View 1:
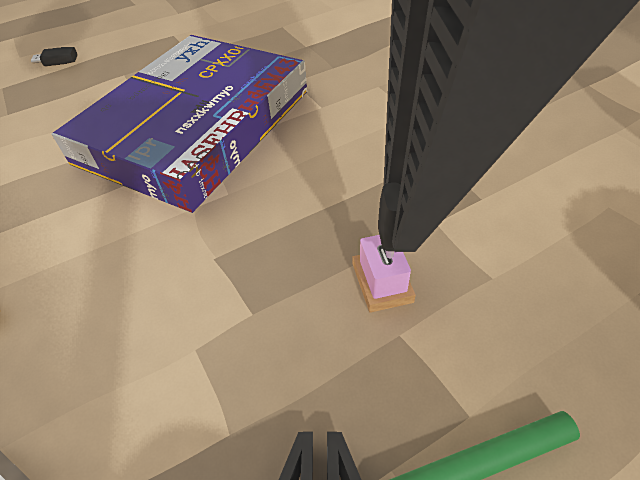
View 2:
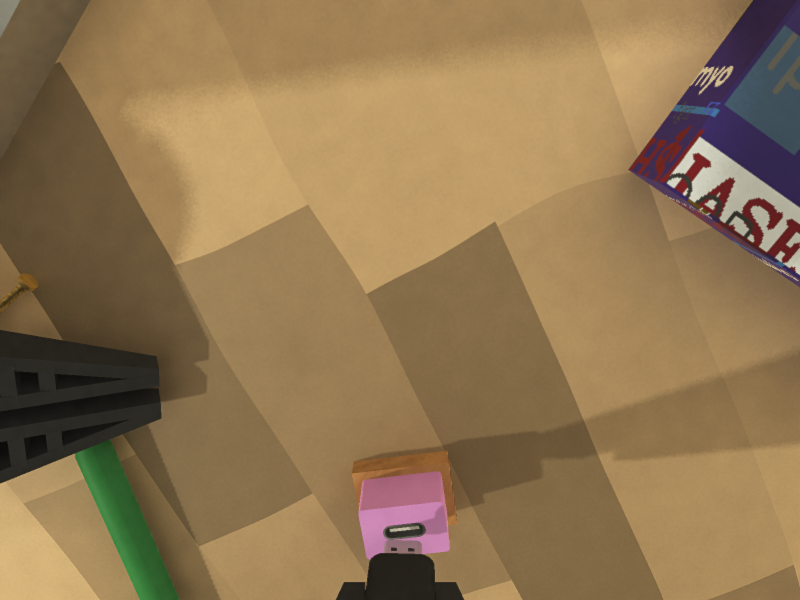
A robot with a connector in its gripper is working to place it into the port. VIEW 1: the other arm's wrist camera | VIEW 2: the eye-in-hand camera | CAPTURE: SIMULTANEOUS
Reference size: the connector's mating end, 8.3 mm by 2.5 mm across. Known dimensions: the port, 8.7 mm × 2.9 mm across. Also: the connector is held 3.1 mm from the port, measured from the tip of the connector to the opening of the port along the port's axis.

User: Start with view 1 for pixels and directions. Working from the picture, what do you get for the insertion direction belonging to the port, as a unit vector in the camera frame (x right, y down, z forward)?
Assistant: [0.05, 0.65, 0.76]
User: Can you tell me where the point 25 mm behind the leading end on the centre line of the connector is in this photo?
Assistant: (394, 199)
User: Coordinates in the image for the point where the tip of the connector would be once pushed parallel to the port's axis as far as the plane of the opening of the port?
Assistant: (387, 254)
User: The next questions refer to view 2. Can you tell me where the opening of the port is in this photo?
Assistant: (404, 531)
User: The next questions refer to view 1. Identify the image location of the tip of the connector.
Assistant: (388, 249)
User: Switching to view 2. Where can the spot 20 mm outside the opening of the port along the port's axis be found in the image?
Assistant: (402, 596)
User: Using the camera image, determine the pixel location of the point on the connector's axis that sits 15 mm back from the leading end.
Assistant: (400, 594)
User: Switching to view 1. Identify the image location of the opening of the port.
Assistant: (384, 254)
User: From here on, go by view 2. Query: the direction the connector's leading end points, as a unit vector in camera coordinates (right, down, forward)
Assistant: [0.04, -0.31, 0.95]
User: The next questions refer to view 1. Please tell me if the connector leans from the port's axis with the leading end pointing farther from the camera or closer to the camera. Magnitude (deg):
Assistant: Farther, 1 deg
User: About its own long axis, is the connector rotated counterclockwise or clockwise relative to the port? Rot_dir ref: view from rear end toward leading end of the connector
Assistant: Clockwise
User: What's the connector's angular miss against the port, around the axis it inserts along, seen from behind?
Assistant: 8 degrees clockwise
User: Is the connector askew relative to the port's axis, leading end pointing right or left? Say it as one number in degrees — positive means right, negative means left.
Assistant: -1
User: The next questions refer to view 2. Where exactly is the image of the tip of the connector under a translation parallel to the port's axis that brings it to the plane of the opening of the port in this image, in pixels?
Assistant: (403, 535)
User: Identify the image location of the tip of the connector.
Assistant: (403, 544)
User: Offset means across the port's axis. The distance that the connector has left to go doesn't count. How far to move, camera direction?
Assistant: 1 mm toward the camera.
